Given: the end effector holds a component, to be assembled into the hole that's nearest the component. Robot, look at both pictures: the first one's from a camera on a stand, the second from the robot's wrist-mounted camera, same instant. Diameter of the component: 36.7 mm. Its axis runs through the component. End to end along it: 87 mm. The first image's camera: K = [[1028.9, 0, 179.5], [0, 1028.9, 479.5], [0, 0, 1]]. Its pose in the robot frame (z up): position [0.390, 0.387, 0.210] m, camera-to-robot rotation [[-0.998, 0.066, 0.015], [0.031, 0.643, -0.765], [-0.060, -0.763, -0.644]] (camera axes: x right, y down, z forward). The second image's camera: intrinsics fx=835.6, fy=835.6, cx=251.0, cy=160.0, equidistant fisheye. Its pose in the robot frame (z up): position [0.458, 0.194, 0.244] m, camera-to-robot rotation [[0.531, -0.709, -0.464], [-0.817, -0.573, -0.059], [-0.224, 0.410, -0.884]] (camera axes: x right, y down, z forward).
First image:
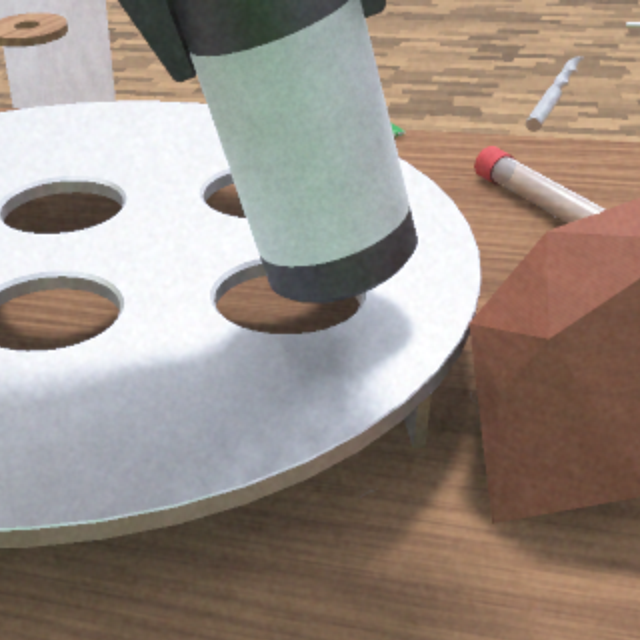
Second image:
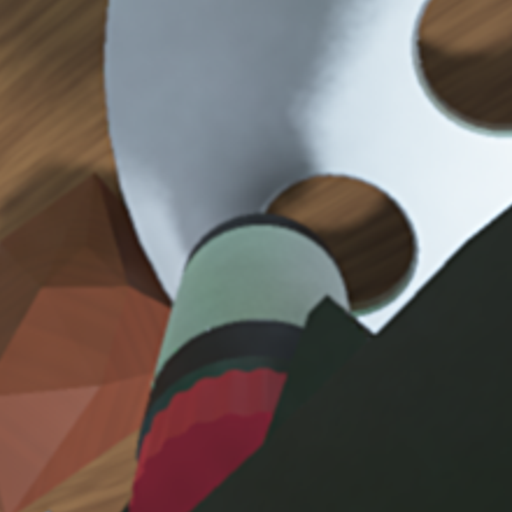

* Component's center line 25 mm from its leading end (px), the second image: [260, 332]
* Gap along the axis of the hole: 12.1 mm
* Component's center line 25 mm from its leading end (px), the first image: [316, 170]
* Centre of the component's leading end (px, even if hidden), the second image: [261, 287]
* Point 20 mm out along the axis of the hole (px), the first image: [288, 220]
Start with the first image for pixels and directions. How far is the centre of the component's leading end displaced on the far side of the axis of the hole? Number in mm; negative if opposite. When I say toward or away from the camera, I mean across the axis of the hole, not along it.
-8.0
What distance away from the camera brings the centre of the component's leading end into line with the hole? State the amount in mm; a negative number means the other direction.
8.0
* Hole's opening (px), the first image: [287, 292]
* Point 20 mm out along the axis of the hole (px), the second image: [322, 295]
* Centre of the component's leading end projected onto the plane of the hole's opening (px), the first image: [341, 309]
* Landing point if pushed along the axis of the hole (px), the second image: [272, 260]
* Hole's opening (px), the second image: [335, 249]
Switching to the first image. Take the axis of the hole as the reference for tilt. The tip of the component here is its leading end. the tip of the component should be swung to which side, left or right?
left
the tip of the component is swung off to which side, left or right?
right
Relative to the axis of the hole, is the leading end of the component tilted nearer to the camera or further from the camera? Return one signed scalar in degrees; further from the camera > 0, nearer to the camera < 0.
-1
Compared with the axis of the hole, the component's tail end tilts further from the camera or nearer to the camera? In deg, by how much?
1 deg further
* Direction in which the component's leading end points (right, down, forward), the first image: [0.34, 0.75, 0.57]
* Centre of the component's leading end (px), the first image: [343, 265]
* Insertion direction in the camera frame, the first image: [0.06, 0.76, 0.64]
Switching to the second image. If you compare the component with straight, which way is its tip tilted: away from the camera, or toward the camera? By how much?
Away from the camera, 15 degrees
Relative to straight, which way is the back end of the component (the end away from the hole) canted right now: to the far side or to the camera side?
Camera side
